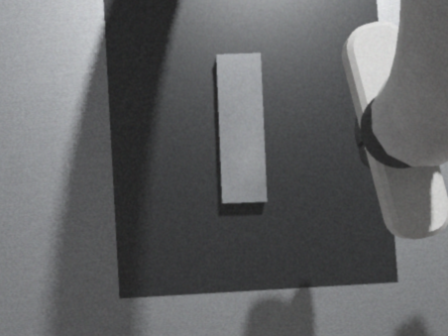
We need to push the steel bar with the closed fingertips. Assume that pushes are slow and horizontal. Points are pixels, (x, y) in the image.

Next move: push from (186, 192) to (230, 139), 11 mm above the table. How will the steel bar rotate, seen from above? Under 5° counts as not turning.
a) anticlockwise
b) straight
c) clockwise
a
